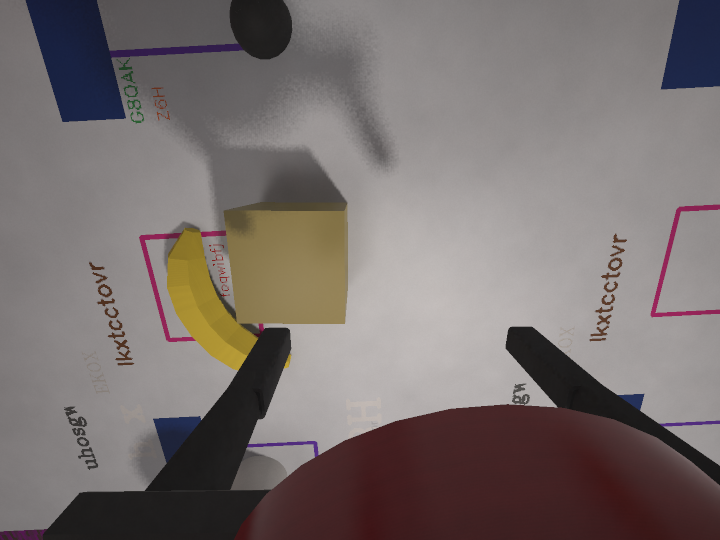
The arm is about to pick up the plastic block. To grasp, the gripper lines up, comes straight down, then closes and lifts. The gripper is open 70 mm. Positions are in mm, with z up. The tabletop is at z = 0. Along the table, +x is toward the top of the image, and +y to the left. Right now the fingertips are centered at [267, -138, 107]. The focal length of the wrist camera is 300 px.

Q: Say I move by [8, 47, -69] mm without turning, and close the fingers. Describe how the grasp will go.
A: It's held firmly, and lifts cleanly.

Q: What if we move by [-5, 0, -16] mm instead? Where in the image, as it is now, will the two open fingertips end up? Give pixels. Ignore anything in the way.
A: [300, 329] and [484, 328]

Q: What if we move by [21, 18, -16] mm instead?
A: [246, 263] and [443, 263]

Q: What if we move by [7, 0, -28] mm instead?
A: [304, 288] and [476, 288]

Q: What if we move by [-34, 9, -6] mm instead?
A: [276, 412] and [463, 410]
